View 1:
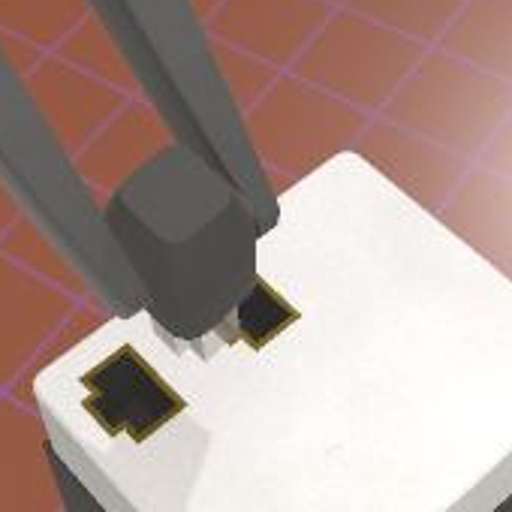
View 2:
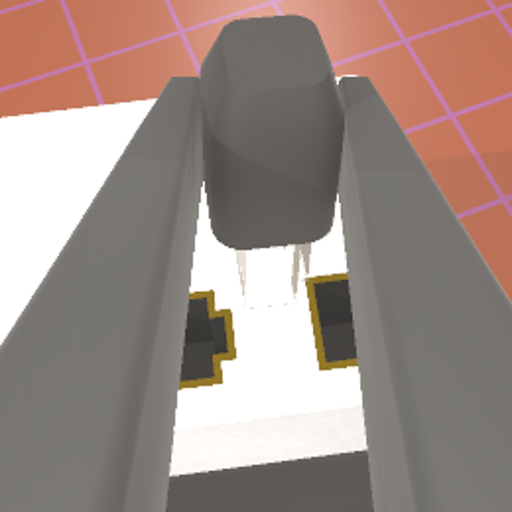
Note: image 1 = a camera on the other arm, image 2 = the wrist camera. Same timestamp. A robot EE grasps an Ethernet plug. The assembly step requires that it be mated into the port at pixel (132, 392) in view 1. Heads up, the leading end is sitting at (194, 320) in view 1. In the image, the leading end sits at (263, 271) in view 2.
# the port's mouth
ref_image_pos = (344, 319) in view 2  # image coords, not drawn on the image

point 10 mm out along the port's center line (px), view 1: (125, 358)
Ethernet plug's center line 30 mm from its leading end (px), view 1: (180, 226)
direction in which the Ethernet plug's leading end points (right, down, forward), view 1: [0.02, 0.48, 0.88]
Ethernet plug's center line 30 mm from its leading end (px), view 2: (271, 111)
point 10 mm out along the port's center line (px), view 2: (346, 286)
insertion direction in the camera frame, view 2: [0.04, 0.56, 0.83]
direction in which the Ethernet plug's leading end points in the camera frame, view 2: [-0.03, 0.67, 0.74]
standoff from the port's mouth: 11.9 mm
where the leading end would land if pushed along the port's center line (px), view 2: (267, 310)
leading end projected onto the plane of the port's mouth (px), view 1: (200, 361)
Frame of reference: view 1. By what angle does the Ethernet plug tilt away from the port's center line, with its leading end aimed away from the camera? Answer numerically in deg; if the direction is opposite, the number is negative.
9
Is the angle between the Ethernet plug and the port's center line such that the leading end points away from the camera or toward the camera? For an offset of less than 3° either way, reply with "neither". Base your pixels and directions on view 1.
away
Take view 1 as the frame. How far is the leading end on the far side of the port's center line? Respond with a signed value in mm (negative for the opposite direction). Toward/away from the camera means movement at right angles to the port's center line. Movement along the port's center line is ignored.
2.9
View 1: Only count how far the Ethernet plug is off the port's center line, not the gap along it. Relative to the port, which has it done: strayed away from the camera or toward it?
away
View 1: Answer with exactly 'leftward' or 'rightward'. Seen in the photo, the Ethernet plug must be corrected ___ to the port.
leftward
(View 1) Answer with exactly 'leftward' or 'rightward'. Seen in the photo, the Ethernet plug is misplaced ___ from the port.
rightward
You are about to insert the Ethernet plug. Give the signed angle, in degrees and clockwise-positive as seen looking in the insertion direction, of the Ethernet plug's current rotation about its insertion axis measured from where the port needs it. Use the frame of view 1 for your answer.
-2°
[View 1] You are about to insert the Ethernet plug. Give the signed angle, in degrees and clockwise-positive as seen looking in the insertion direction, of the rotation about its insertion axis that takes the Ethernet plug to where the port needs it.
+2°
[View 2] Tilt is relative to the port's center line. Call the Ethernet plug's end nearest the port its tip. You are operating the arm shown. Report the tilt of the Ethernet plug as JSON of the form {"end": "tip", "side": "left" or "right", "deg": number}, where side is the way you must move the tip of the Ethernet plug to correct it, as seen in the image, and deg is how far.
{"end": "tip", "side": "right", "deg": 4}
